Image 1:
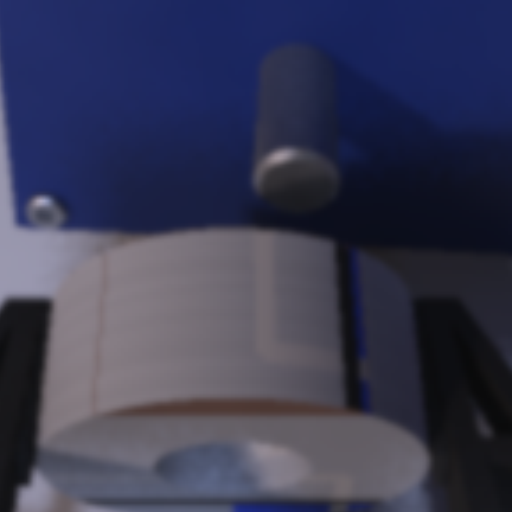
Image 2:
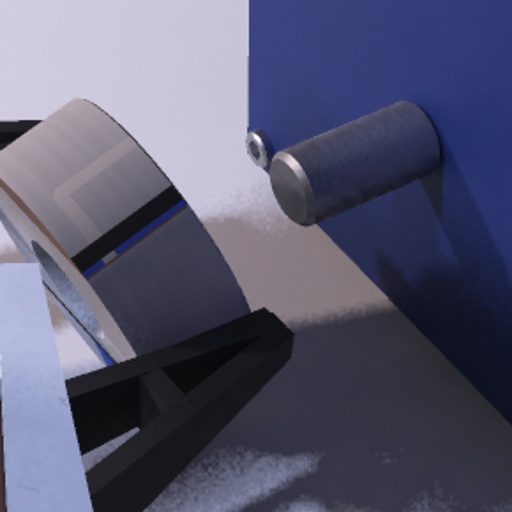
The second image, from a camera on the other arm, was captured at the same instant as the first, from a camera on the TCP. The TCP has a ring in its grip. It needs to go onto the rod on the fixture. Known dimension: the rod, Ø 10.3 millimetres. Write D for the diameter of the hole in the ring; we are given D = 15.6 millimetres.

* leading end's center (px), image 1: (232, 309)
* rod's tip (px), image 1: (296, 186)
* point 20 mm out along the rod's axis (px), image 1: (295, 336)
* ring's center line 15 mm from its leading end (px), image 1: (232, 465)
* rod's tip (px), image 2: (288, 191)
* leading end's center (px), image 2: (162, 220)
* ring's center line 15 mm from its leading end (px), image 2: (68, 288)
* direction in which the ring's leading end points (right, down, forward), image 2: [0.81, -0.58, 0.11]
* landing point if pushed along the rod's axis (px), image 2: (258, 180)
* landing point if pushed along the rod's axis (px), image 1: (239, 202)
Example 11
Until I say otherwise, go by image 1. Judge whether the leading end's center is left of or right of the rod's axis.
left
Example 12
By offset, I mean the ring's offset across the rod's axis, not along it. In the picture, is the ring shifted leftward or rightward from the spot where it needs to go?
It's shifted leftward.
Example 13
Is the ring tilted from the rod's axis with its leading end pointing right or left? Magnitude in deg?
left, 4 degrees
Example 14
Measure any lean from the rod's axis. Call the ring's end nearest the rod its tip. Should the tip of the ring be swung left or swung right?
It should be swung right.
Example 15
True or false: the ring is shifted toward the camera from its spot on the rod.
False
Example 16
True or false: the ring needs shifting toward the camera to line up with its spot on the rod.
True
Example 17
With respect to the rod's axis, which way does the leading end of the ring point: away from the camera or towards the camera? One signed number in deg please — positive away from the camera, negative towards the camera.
-16
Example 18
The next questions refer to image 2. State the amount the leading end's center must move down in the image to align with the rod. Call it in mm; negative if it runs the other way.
2.8
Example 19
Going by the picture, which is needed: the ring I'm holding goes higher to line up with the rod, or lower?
lower
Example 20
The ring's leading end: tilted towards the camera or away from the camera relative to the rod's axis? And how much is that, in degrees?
towards, 9 degrees
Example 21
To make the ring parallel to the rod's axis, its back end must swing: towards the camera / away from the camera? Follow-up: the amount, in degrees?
towards, 9 degrees
